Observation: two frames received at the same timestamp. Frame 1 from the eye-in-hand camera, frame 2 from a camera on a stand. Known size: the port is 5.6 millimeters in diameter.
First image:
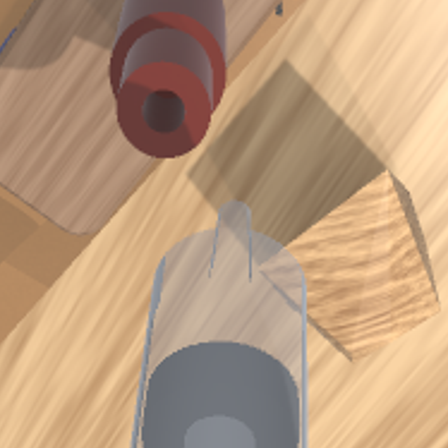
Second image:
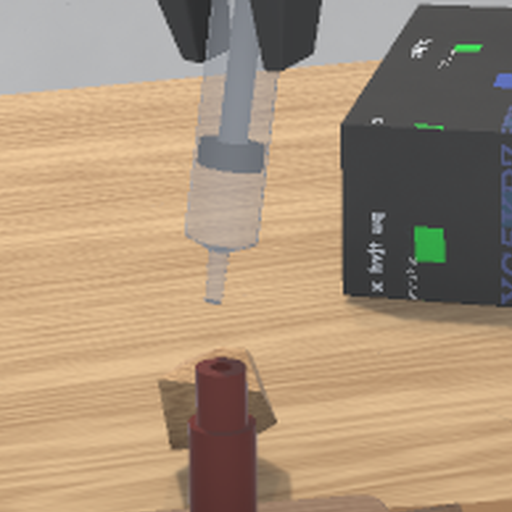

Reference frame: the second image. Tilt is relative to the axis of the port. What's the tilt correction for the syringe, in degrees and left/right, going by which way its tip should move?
8° right
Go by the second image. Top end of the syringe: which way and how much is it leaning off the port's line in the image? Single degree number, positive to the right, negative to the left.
8°
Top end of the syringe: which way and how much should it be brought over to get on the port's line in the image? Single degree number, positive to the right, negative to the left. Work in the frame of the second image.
-8°
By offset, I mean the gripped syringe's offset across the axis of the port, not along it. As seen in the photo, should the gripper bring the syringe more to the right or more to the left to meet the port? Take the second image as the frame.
It should bring it more to the right.
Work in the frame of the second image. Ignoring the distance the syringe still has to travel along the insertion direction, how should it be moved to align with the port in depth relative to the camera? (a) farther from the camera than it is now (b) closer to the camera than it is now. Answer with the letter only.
b
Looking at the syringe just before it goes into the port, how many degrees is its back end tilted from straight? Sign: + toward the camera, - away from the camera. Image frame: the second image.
-5°
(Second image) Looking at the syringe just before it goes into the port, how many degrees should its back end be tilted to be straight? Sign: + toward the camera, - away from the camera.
+5°
